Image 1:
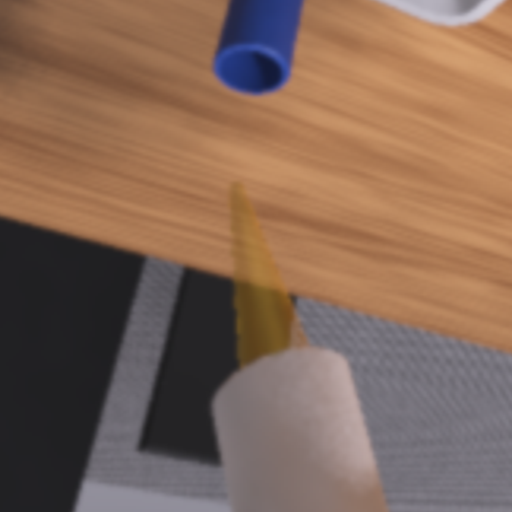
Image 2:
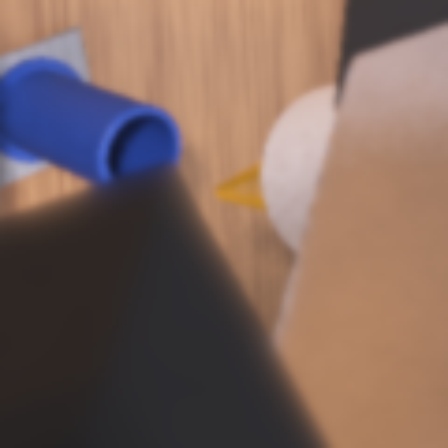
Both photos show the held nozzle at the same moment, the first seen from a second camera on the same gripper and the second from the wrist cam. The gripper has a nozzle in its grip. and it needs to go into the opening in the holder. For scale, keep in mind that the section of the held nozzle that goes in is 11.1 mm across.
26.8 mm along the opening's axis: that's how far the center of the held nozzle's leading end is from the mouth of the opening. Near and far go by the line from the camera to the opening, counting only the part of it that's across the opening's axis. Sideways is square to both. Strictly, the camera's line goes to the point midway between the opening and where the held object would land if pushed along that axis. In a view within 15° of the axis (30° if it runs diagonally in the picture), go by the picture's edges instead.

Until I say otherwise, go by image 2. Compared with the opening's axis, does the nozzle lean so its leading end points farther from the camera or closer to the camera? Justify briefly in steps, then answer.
Leading end at [222, 191]
20 mm back along its center line: [282, 183]
If it were straight, that would be at [311, 228]
The difference has a component of 37.1 px closer to the camera
At about 6.31 px/mm, that's 37.1 / 6.31 = 5.9 mm
Its back end leans asin(5.9 / 20) = 17° that way, so its leading end points farther from the camera
=> Farther

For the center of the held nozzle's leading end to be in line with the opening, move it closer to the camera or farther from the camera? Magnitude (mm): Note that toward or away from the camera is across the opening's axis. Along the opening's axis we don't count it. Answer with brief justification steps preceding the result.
Image 2: leading end at [222, 191], opening at [142, 152]
Image 1: leading end at [235, 185], opening at [251, 71]
Let g be the gap along the axis, d the offset away from image 2's camera, and s the offset downward in image 2
s ≈ 0.7 mm
In image 2 it looks 12.1 mm out along the axis: 0.53 g + 0.85 d = 12.1
In image 1 it looks 19.0 mm out along the axis: 0.76 g + 0.43 d - 0.48 s = 19.0
Solving: g = 26.9 mm, d = -2.5 mm
=> Farther, 2.5 mm

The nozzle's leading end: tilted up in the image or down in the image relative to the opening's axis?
Down
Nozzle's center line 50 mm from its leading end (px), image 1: [302, 478]
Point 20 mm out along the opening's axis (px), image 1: [231, 158]
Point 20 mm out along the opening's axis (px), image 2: [212, 181]
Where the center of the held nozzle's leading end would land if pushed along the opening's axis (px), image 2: [126, 151]
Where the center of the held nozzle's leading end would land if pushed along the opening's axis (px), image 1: [261, 65]
